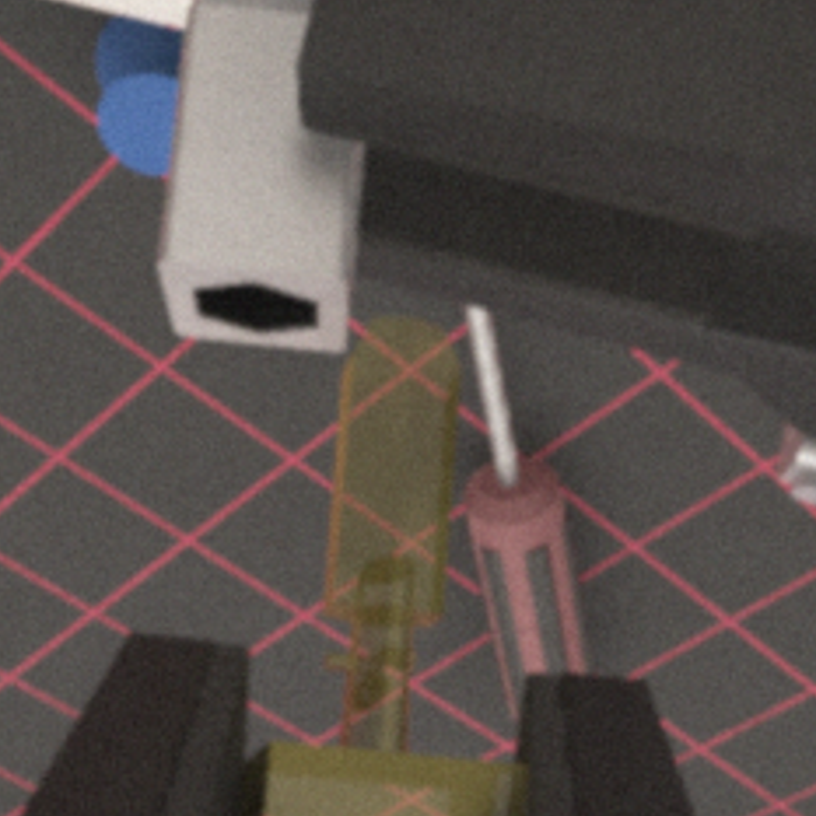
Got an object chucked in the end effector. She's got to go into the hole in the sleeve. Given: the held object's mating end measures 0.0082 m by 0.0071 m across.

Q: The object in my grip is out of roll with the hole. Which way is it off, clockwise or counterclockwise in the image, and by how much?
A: Clockwise, by 9°.
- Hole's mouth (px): [256, 309]
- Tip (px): [404, 330]
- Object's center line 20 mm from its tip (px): [381, 627]
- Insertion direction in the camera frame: [0.09, -0.99, 0.14]
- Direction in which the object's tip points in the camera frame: [0.07, -0.99, 0.14]

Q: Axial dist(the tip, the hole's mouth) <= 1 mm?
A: Yes
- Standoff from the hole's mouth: 0.5 mm
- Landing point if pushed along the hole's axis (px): [404, 324]
